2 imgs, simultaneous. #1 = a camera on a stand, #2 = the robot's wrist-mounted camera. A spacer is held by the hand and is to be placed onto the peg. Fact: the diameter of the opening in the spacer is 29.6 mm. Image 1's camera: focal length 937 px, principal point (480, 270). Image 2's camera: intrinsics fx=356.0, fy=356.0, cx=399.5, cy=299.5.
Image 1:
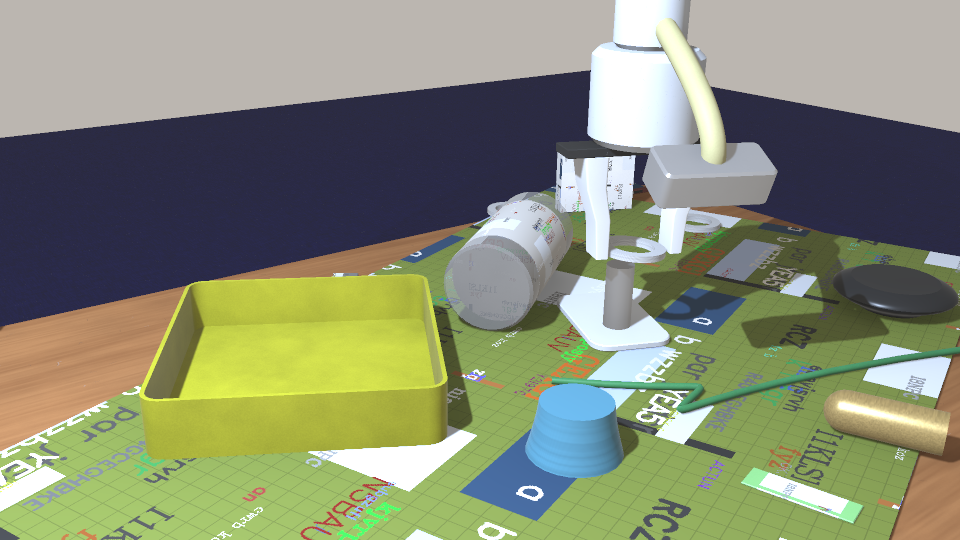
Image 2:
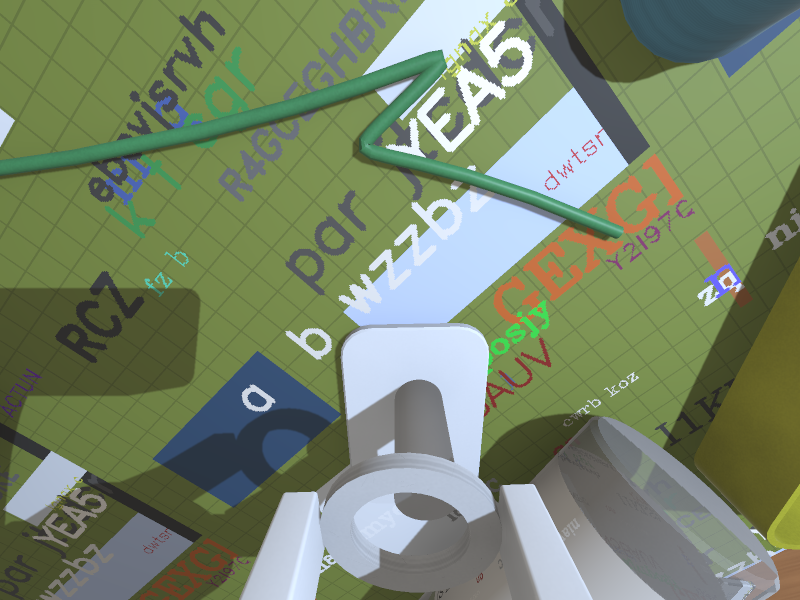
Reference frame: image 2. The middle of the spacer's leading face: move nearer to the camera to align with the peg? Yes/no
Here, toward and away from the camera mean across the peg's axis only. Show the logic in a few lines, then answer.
Image 2: leading end at (410, 518), peg at (427, 497)
Image 1: leading end at (631, 252), peg at (620, 264)
Let g be the gap along the axis, d the offset away from image 2's camera, and s the offset to the right in image 2
s ≈ -5.0 mm
In image 2 it looks 4.3 mm out along the axis: 0.78 g + 0.63 d + 0.02 s = 4.3
In image 1 it looks 8.5 mm out along the axis: 0.94 g + 0.31 d - 0.15 s = 8.5
Solving: g = 10.0 mm, d = -5.4 mm
=> No
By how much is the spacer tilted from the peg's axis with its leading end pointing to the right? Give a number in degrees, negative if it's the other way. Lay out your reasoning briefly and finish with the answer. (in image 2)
Leading end at (410, 518)
10 mm back along its center line: (409, 558)
If it were straight, that would be at (412, 558)
The difference has a component of 2.9 px to the left
At about 4.33 px/mm, that's 2.9 / 4.33 = 0.7 mm
Its rear end leans asin(0.7 / 10) = 4° that way, so its leading end points to the right
=> 4
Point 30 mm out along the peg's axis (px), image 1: (623, 222)
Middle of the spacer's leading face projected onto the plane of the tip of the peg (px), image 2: (409, 484)
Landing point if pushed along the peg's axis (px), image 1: (630, 266)
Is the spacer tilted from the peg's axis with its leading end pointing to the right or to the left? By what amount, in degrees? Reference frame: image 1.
3° left
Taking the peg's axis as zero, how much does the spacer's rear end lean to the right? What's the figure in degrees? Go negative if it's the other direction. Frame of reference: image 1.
3
